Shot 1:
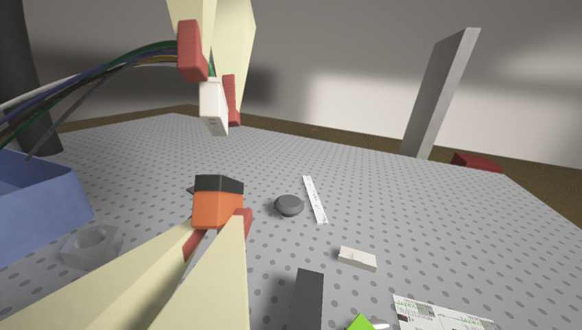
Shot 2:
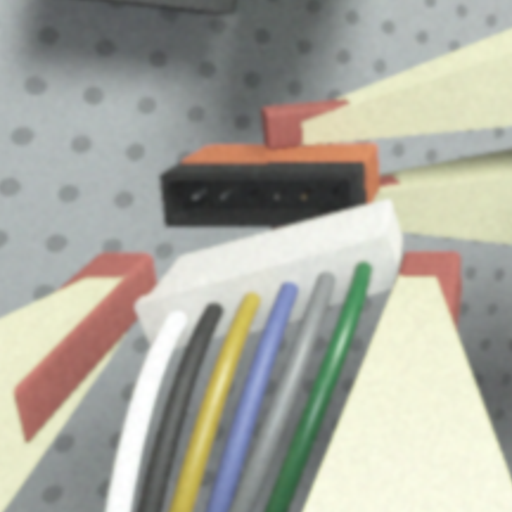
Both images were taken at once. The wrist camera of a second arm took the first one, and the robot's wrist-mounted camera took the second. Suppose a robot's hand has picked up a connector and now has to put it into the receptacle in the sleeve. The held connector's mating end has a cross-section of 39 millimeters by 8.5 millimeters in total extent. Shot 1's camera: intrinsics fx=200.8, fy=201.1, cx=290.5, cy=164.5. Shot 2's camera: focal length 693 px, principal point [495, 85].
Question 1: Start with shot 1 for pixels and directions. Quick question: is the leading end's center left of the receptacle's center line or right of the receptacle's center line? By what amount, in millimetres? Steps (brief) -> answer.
Leading end at [216, 128], receptacle at [224, 179]
Gap along the axis ≈ 24.5 mm
Pushed straight in, it lands at [212, 176]
Its miss has a component of 11.3 px left
Scale that way ≈ 2.03 px/mm
Offset = 11.3 / 2.03 = 5.6 mm
Answer: Left, 5.6 mm
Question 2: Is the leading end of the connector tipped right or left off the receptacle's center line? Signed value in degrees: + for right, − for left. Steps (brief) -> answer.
Leading end at [216, 128]
10 mm back along its center line: [216, 109]
If it were straight, that would be at [217, 109]
The difference has a component of 1.4 px left
At about 2.09 px/mm, that's 1.4 / 2.09 = 0.7 mm
Its back end leans asin(0.7 / 10) = 4° that way, so its leading end points right
Answer: +4
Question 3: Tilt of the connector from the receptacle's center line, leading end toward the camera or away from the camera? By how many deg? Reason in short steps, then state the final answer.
Leading end at [216, 128]
10 mm back along its center line: [216, 109]
If it were straight, that would be at [217, 109]
The difference has a component of 0.7 px toward the camera
At about 0.82 px/mm, that's 0.7 / 0.82 = 0.9 mm
Its back end leans asin(0.9 / 10) = 5° that way, so its leading end points away from the camera
Answer: Away, 5°
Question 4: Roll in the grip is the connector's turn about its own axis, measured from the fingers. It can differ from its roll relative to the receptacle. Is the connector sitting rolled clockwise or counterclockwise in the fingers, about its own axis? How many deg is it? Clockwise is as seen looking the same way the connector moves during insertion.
Counterclockwise, 13°
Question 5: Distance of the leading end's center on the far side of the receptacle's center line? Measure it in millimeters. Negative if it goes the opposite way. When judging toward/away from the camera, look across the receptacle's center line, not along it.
-13.4
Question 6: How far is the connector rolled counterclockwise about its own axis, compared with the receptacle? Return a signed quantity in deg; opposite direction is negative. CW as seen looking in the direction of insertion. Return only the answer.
+13
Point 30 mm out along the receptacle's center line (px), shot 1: [227, 128]
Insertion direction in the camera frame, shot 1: [0.00, 0.98, -0.18]
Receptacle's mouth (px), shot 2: [260, 199]
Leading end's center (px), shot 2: [291, 248]
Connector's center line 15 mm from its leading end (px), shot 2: [272, 289]
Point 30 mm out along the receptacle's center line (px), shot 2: [198, 259]
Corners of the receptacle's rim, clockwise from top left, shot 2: [167, 180], [350, 179], [352, 218], [171, 219]
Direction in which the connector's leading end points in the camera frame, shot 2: [-0.09, -0.21, 0.97]
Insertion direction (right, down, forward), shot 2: [0.02, -0.18, 0.98]
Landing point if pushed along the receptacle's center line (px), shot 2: [327, 201]
